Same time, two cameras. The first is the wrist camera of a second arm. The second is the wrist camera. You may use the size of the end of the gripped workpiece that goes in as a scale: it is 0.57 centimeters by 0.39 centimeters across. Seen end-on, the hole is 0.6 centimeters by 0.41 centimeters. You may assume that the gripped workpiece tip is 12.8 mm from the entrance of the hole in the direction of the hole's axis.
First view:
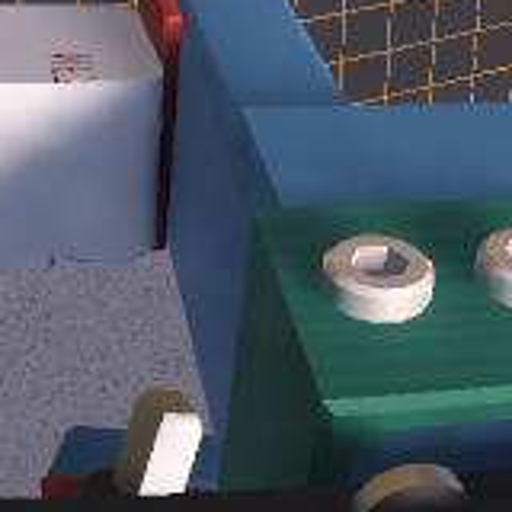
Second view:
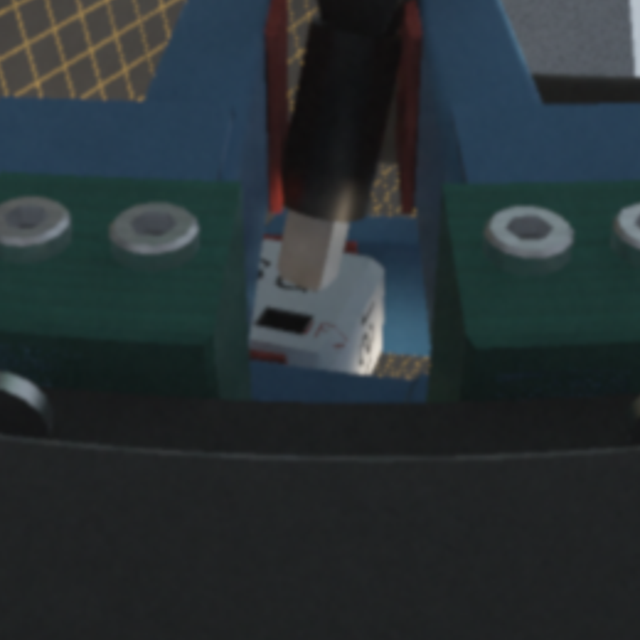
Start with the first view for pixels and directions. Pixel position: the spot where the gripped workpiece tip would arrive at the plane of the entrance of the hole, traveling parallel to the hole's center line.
[183, 265]
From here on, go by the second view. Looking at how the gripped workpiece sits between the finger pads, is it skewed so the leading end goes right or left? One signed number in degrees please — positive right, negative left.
-10.8
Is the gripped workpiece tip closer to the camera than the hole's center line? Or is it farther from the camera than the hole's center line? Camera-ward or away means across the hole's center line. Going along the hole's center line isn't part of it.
closer
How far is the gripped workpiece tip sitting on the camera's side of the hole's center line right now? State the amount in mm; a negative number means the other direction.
11
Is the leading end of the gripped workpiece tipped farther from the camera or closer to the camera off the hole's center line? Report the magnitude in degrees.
closer, 9.6 deg
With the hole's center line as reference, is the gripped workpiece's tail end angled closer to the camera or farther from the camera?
farther
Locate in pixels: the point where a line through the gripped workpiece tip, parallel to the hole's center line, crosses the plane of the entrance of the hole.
[304, 372]
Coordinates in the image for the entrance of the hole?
[283, 320]
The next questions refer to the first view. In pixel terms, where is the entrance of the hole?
[58, 233]
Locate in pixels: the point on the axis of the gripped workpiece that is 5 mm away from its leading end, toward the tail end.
[157, 453]
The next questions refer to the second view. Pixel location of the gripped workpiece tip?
[304, 282]
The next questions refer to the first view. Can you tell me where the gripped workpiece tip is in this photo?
[173, 401]
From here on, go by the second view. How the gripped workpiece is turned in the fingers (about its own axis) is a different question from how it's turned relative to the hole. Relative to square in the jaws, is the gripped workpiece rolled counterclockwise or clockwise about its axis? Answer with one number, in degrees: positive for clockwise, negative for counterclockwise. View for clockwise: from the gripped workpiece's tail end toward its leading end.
27.5
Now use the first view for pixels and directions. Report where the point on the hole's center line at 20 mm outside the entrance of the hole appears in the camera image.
[52, 433]
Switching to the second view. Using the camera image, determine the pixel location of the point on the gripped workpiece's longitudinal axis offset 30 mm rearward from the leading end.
[358, 23]
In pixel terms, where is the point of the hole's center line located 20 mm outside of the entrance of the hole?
[282, 183]
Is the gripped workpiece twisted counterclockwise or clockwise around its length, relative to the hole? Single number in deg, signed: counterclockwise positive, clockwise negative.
-11.3
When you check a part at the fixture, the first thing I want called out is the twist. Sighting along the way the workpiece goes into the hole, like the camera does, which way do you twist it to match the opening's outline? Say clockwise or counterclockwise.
counterclockwise
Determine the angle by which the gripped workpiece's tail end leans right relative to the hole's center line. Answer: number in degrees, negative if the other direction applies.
11.0
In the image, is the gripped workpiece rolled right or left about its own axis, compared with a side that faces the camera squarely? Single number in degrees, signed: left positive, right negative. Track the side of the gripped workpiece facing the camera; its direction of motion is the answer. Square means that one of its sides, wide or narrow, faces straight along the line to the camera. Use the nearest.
25.2
